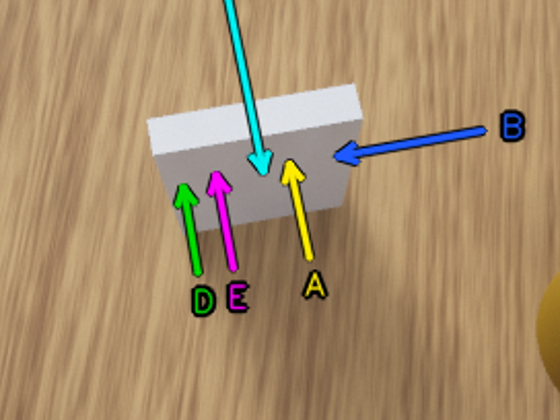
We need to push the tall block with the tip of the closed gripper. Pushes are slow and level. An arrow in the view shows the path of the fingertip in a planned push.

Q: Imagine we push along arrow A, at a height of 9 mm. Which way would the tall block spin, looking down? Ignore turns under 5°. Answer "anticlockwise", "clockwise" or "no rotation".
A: anticlockwise
